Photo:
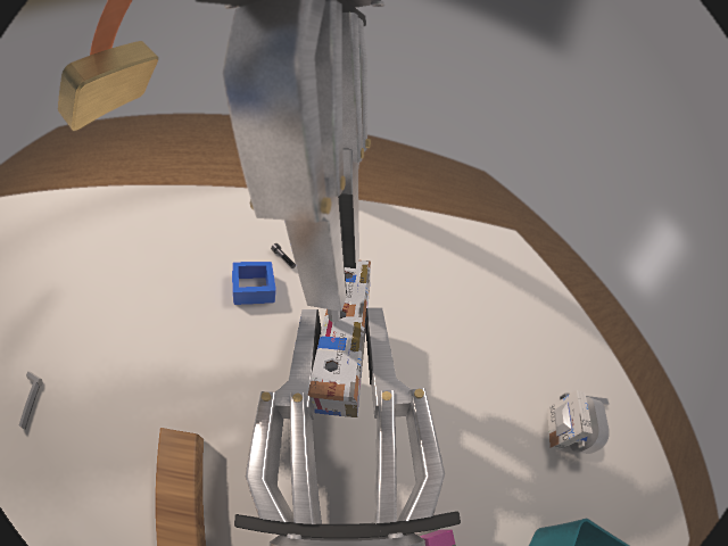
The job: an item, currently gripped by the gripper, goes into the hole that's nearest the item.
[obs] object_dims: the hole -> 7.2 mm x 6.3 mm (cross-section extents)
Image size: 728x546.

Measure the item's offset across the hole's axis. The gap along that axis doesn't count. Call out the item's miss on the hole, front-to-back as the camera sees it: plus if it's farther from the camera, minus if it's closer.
-6 mm
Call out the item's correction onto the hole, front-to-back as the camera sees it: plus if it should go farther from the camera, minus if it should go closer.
+6 mm
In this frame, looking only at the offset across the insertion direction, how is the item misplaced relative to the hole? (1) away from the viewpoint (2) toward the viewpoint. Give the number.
2
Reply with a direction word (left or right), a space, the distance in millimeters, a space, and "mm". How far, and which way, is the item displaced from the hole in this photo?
left 4 mm
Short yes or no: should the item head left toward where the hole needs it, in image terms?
No
